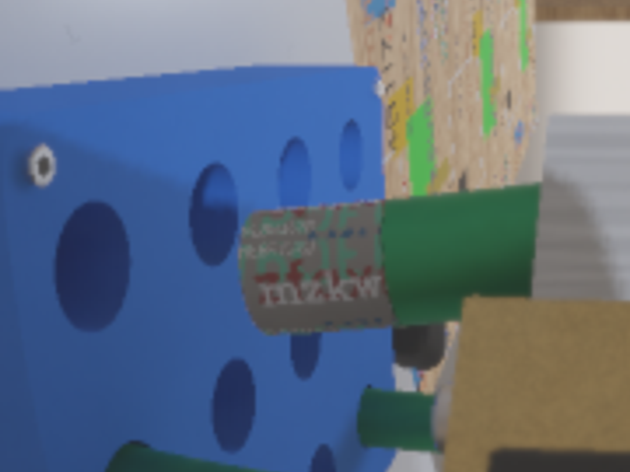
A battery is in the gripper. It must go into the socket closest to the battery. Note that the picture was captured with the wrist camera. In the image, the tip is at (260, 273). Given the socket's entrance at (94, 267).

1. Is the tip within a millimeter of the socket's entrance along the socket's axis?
No
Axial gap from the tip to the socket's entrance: 20 mm
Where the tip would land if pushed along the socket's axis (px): (116, 256)

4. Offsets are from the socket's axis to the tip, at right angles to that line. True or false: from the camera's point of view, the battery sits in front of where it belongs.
False

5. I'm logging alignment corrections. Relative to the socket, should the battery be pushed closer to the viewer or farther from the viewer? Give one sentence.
It should be pushed closer to the viewer.

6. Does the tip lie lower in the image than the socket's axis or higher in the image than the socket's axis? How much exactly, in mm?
Higher, 2 mm

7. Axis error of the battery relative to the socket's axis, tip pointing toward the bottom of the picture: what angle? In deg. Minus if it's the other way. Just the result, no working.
+9
